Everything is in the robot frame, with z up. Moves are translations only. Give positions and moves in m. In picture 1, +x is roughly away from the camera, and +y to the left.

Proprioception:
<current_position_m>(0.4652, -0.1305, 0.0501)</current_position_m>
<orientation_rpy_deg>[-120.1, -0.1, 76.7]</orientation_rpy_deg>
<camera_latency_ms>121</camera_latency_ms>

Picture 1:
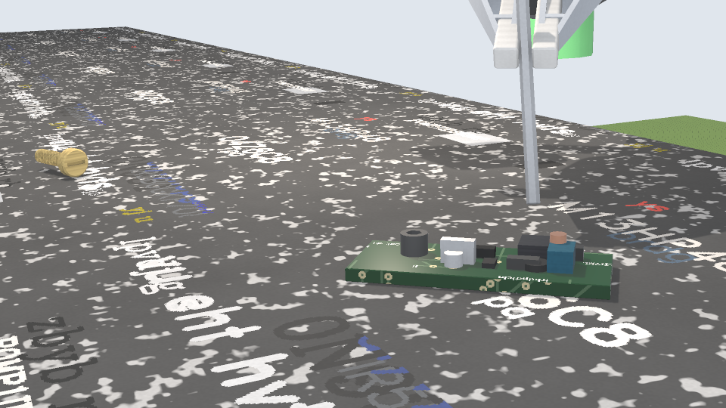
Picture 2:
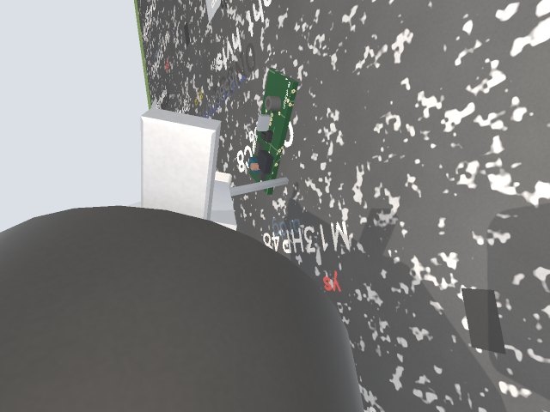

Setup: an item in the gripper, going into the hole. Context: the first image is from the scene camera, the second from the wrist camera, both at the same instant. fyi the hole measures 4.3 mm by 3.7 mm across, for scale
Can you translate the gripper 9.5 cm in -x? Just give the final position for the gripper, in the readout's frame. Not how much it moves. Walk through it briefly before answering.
Now at (0.4652, -0.1305, 0.0501)
Move by (-0.0950, 0.0000, 0.0000)
x: 0.4652 - 0.0950 = 0.3702
y: -0.1305 + 0.0000 = -0.1305
z: 0.0501 + 0.0000 = 0.0501
Answer: (0.3702, -0.1305, 0.0501)
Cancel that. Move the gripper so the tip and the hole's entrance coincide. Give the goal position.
(0.4412, -0.0952, 0.0494)
